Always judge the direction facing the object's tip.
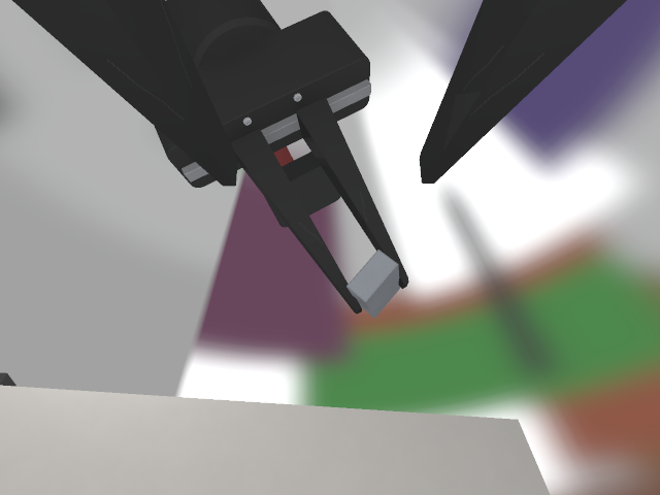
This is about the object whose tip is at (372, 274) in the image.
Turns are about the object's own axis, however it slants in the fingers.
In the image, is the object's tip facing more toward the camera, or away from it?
Toward
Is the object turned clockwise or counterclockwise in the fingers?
Counterclockwise
